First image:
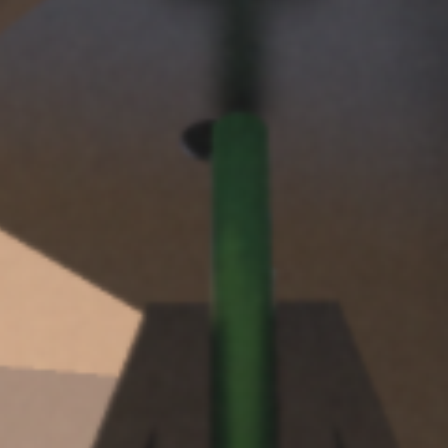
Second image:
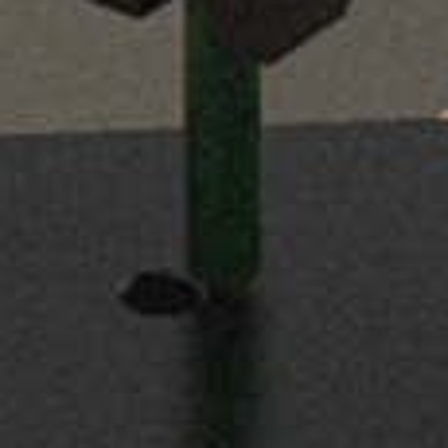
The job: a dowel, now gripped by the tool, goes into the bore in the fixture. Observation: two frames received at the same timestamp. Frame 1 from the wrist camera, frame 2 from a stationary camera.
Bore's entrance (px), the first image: [211, 141]
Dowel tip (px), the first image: [240, 125]
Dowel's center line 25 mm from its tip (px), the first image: [244, 414]
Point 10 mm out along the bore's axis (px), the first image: [209, 241]
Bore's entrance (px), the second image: [162, 292]
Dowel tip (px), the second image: [223, 274]
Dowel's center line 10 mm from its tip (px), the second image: [222, 124]
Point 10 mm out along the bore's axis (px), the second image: [161, 140]
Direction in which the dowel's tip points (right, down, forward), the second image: [0.04, 0.90, 0.43]
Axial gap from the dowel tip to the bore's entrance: 0.8 mm
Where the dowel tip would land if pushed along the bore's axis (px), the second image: [223, 286]
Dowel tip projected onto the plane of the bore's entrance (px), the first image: [240, 118]
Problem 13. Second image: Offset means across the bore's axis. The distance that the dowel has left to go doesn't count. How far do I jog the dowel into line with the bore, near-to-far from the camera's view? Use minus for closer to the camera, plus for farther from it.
-0.8 mm
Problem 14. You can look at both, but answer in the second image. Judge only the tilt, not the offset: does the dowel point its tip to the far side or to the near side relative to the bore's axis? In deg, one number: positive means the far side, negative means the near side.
2
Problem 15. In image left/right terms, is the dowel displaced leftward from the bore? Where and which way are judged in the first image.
No
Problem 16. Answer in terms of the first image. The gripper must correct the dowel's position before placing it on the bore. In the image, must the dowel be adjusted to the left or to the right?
To the left
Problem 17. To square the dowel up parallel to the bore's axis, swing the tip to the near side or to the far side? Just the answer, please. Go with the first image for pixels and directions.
Far side
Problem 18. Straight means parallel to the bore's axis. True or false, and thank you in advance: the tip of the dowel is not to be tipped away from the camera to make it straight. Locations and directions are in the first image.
False
